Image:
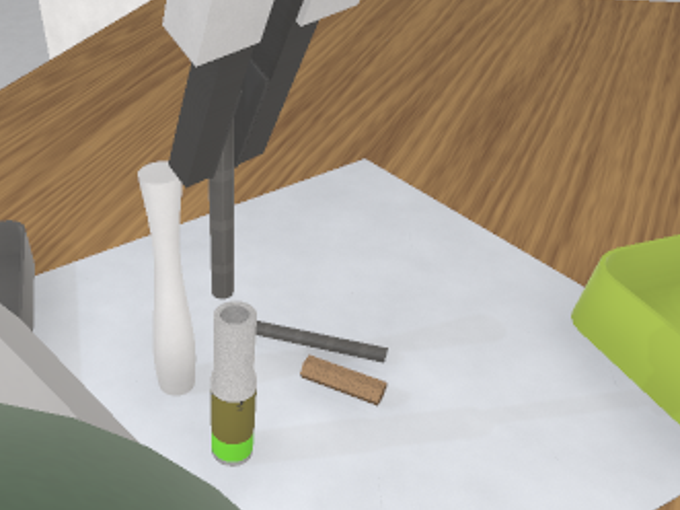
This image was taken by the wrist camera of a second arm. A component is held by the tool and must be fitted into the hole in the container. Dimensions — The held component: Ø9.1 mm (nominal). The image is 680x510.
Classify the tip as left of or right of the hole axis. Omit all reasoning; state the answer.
Left

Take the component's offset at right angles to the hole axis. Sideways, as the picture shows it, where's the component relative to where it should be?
Too far left

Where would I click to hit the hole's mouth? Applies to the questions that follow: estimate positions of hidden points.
[234, 314]

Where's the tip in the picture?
[222, 292]

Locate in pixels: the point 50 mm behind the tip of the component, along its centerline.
[221, 178]

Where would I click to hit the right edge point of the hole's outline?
[249, 314]

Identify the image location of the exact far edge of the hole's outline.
[234, 305]

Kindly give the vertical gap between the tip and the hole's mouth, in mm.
11.3 mm

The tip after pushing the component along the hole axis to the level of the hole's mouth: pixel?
[222, 313]

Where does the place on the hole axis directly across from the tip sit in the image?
[235, 293]
